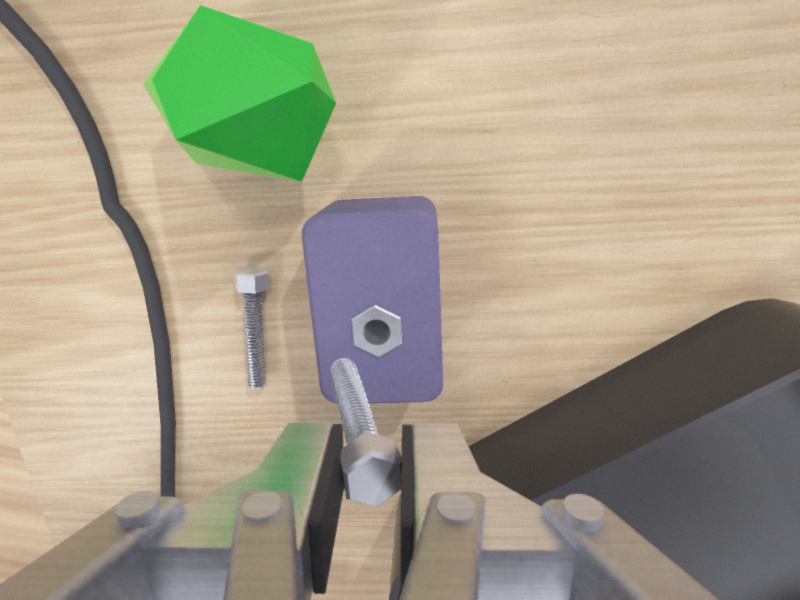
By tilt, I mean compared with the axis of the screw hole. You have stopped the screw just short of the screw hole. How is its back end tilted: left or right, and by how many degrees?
Right, 16°
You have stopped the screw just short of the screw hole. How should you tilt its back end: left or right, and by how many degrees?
Left, 16°
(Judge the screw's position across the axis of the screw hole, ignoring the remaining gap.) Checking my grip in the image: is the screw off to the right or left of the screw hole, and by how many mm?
Left, 5.1 mm
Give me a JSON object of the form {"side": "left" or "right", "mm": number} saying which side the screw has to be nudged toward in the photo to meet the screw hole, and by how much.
{"side": "right", "mm": 5.1}
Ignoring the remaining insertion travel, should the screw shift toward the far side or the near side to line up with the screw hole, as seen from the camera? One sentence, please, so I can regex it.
It should shift toward the near side.
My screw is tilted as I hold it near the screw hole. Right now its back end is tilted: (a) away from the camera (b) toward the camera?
b
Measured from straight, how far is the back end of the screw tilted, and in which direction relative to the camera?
5°, toward the camera
